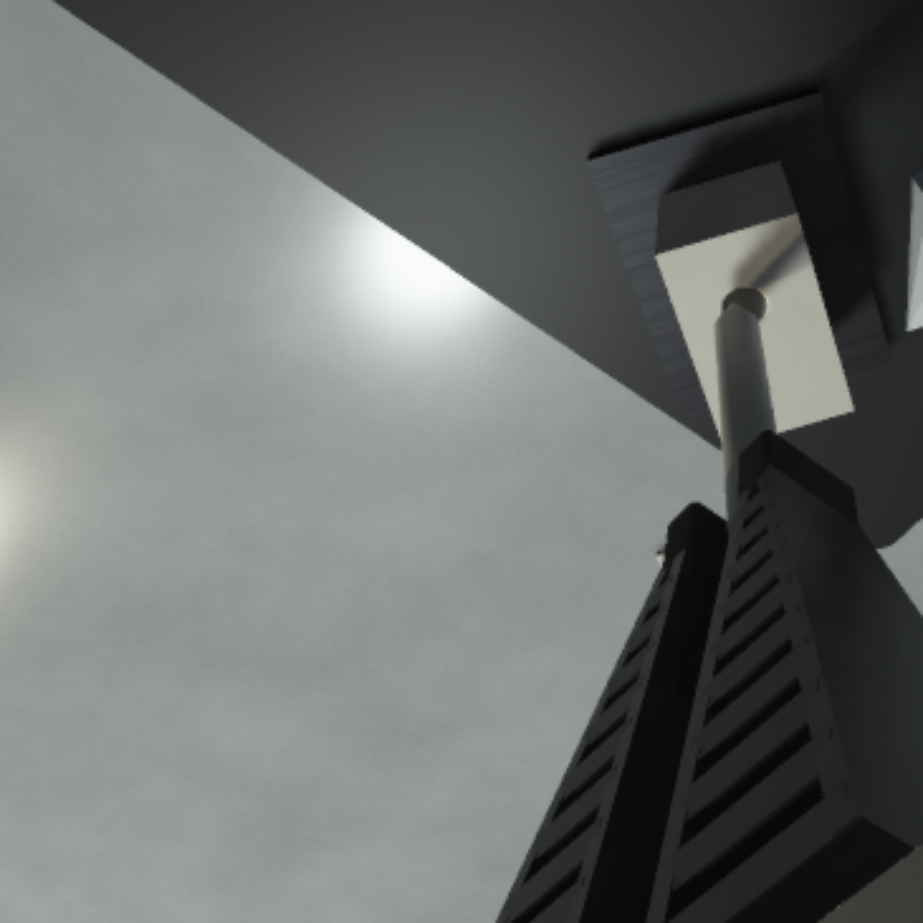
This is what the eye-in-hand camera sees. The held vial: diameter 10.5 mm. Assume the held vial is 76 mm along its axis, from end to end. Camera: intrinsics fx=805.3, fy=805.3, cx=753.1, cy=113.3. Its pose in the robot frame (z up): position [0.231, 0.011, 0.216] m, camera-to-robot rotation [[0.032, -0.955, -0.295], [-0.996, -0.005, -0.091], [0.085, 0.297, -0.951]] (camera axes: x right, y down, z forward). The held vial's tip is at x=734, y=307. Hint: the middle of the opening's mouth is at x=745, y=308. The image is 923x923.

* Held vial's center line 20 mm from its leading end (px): x=739, y=355
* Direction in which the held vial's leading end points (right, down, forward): [-0.08, -0.30, 0.95]
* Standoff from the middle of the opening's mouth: 3.0 mm
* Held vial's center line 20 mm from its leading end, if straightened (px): x=739, y=355
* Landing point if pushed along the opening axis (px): x=733, y=300
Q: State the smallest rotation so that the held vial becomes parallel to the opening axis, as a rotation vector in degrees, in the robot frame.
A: [0, 0, 0]
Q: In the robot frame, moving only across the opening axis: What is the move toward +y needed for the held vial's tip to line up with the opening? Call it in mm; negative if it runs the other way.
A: -2.9
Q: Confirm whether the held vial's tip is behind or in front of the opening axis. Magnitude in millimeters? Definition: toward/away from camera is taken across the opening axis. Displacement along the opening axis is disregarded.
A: 2.5 mm in front
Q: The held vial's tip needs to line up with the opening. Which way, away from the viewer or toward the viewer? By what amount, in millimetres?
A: 2.5 mm away
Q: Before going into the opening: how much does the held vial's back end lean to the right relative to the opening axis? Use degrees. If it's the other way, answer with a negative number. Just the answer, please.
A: 0
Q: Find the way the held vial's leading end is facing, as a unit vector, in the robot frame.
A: [0.00, 0.00, -1.00]
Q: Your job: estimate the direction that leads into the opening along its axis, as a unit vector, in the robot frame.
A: [0.00, 0.00, -1.00]
